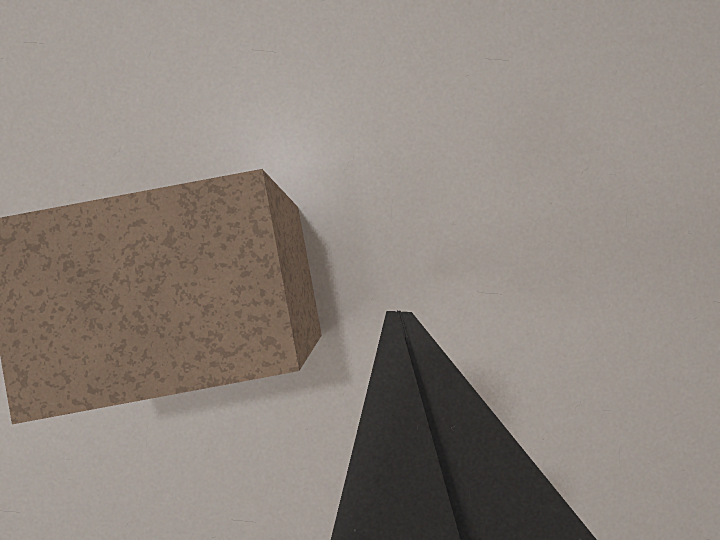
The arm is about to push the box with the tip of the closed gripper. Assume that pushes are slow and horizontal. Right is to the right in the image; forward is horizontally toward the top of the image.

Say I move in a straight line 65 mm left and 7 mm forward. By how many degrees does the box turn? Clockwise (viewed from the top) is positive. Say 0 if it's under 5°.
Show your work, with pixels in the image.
The push goes from (397, 321) to (255, 305).
In the image, it goes mostly left.
The center of mass is at (187, 291). Projected to the push's height, it's at (152, 294).
The push's line passes through the center of mass.
Pushing left, through the center of mass, slides it with almost no turn.
Answer: 0

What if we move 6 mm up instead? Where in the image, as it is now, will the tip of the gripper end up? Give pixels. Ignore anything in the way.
(399, 323)

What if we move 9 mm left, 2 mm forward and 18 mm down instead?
(376, 310)

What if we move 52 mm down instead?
(387, 308)

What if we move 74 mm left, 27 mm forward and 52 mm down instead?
(268, 264)

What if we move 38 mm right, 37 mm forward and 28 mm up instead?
(510, 232)

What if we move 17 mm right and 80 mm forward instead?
(434, 145)

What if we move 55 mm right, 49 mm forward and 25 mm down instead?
(495, 223)

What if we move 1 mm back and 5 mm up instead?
(399, 324)
